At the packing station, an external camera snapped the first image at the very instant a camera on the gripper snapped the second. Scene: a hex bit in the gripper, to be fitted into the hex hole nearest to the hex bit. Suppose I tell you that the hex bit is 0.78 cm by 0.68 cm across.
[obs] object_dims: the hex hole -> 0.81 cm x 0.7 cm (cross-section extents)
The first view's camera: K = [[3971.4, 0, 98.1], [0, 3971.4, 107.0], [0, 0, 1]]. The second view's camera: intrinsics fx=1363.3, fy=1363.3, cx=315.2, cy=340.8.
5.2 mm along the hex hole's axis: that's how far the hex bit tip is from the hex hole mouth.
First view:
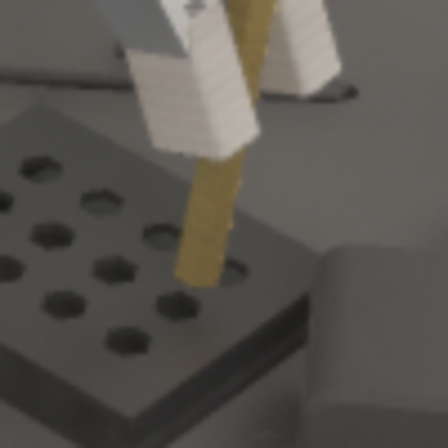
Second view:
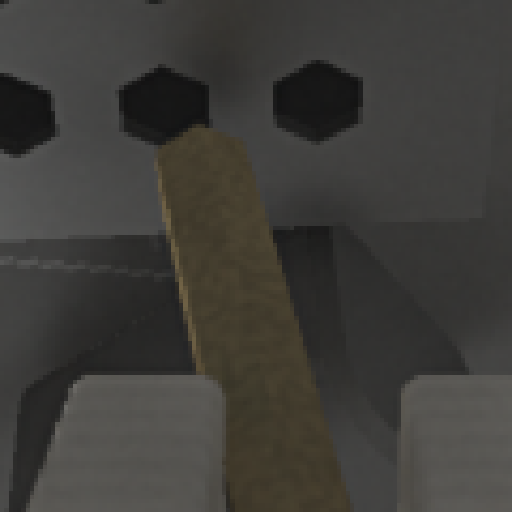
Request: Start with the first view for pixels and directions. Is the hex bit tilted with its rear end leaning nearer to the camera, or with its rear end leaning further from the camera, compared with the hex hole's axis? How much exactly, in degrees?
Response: Further, 5.0 deg

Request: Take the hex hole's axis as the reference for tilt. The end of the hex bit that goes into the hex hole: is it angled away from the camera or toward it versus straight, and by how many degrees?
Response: Toward the camera, 5.0°

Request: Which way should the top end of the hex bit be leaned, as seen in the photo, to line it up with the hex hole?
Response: Left

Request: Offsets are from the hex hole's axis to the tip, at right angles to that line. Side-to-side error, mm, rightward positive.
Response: 2.7 mm

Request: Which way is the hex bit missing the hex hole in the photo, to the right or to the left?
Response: It's missing it to the right.

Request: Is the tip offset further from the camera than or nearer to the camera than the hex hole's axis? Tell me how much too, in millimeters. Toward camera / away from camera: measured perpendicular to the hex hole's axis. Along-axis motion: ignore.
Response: Further, 1.2 mm

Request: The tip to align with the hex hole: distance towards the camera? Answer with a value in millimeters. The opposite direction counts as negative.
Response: +1.2
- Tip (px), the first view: [197, 276]
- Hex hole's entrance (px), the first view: [177, 306]
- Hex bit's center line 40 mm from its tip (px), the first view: [241, 58]
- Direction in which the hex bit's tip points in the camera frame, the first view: [-0.15, 0.85, 0.51]
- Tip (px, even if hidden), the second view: [200, 162]
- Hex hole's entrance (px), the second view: [164, 109]
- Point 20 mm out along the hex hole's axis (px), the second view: [164, 275]
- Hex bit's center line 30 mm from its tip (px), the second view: [275, 458]
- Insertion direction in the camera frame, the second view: [-0.08, -0.69, 0.72]
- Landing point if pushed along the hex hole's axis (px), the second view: [198, 123]
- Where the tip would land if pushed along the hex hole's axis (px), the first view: [195, 303]

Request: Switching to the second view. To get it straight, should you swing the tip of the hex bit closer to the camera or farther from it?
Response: farther

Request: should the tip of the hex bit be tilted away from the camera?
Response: yes
